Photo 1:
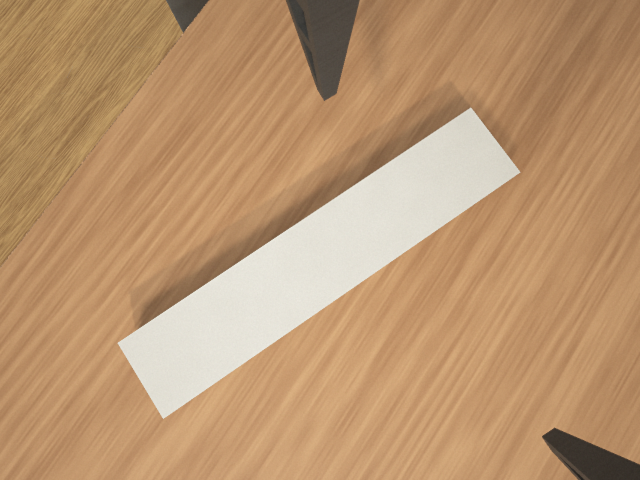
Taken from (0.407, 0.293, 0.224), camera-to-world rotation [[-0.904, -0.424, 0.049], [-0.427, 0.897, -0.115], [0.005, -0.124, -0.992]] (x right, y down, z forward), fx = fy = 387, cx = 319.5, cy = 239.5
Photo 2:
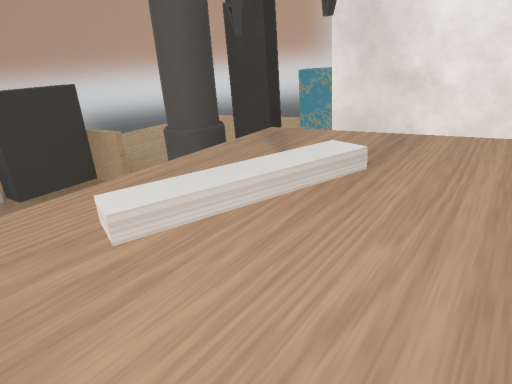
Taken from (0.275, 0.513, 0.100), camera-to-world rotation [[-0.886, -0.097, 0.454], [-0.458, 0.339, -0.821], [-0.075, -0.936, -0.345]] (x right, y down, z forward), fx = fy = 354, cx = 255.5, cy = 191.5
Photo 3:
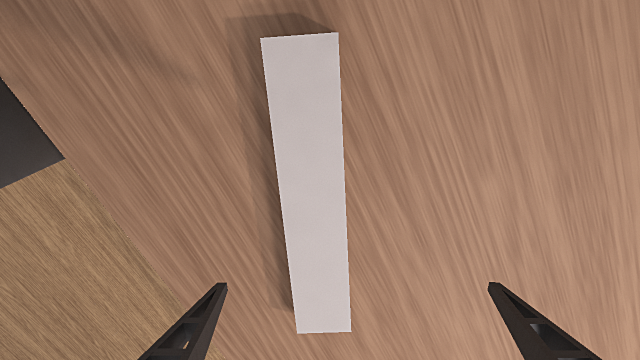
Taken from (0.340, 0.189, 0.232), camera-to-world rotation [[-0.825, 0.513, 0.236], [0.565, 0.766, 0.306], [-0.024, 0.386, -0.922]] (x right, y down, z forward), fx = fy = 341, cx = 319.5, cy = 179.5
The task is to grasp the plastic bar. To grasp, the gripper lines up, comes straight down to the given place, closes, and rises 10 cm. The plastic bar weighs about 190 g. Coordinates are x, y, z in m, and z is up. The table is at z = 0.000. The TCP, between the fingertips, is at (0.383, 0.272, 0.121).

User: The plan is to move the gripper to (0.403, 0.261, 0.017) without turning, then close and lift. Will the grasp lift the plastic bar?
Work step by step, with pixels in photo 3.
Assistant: Open fingertips: (235, 186) and (387, 185)
Their height above the table: 0.017 m
Way in: clear.
The fingers overlap it by 0.004 m from their tips.
Width at the pads: 0.044 m
Once gripped, the pads press on it head-on.
Weight: about 190 g
Center of mass: (314, 204), 0.018 m horizontally from the middle of where it's gripped
The pads can hold that.
Answer: Yes.
